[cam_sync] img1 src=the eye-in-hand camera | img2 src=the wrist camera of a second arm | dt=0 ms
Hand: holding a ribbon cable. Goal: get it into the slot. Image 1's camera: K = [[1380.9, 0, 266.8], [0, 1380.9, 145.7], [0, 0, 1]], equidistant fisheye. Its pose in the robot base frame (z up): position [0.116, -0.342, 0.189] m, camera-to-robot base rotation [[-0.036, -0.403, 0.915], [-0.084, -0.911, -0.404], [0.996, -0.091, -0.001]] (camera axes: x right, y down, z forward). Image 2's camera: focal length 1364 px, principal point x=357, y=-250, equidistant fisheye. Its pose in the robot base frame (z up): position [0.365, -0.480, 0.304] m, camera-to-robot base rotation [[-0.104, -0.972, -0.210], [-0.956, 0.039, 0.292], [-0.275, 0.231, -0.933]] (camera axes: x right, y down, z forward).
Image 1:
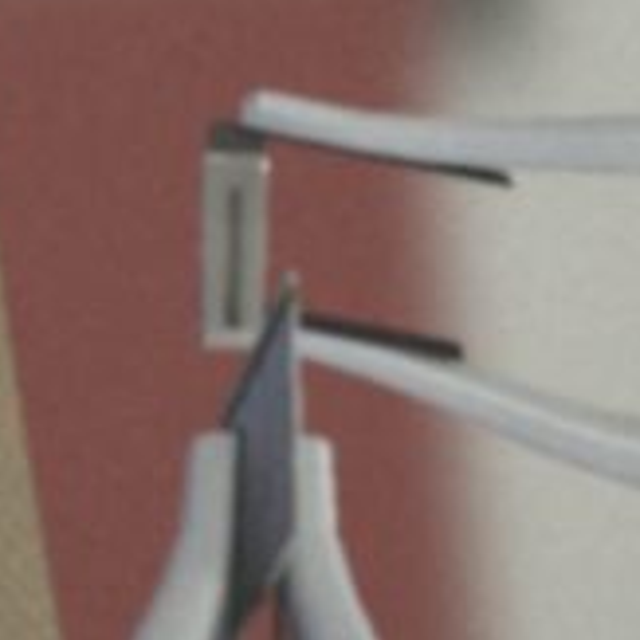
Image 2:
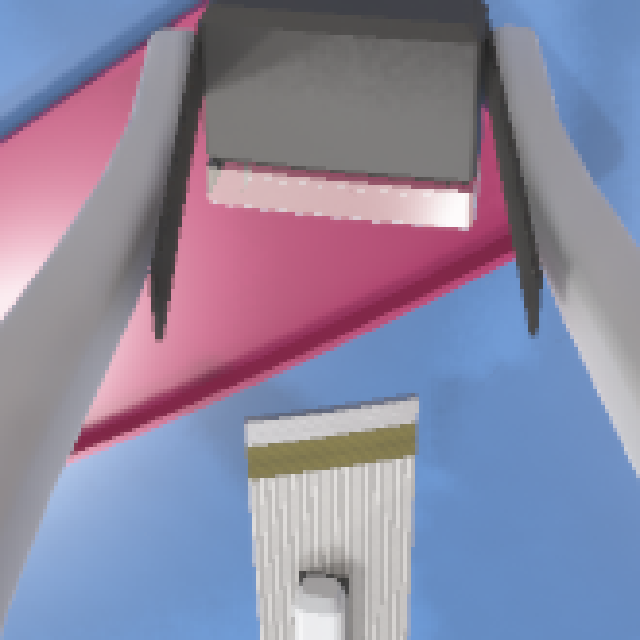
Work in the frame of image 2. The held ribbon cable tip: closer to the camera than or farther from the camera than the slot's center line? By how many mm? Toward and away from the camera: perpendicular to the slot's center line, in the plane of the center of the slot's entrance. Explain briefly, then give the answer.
Image 2: tip at x=332, y=408, slot at x=345, y=196
Image 1: tip at x=258, y=341, slot at x=232, y=260
Let g be the gap along the axis, d the offset away from image 2's camera, and s the offset to the right in image 2
s ≈ -1.6 mm
In image 2 it looks 25.8 mm out along the axis: 0.82 g - 0.57 d = 25.8
In image 1 it looks 4.0 mm across the axis (right is positive): -0.99 d - 0.12 s = 4.0
Solving: g = 28.8 mm, d = -3.8 mm
=> closer, 3.8 mm

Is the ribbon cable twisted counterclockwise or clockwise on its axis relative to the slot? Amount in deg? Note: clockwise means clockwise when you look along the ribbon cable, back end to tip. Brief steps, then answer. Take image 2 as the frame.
Across its tip, its midline runs from x=245, y=420 to x=417, y=395
Matched to the slot, that would run from x=246, y=397 to x=419, y=418
So it's rolled about 23° clockwise
=> clockwise, 23 deg

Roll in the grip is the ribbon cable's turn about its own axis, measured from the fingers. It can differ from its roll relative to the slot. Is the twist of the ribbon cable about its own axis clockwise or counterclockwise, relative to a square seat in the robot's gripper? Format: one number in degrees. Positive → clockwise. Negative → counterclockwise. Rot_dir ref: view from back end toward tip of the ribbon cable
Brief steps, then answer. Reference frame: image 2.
Across its tip, its midline runs from x=245, y=420 to x=417, y=395
Square in the fingers, that would run from x=246, y=397 to x=419, y=418
So it's rolled about 23° clockwise
=> 23

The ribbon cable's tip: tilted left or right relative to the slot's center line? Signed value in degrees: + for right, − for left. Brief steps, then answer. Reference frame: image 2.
Tip at x=332, y=408
30 mm back along its center line: x=334, y=566
If it were straight, that would be at x=334, y=566
The difference has a component of 0.0 px left
At about 7.75 px/mm, that's 0.0 / 7.75 = 0.0 mm
Its back end leans asin(0.0 / 30) = 0° that way
=> 0
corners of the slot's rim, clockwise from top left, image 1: x=225, y=187, x=242, y=188, x=239, y=330, x=223, y=329
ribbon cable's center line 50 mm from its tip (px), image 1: x=251, y=576
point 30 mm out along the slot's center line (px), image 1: x=225, y=351
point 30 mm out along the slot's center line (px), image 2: x=346, y=395
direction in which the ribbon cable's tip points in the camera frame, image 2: [0.00, -0.96, -0.27]
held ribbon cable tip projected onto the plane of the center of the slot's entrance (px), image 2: x=329, y=216
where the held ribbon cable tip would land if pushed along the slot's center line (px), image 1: x=261, y=255
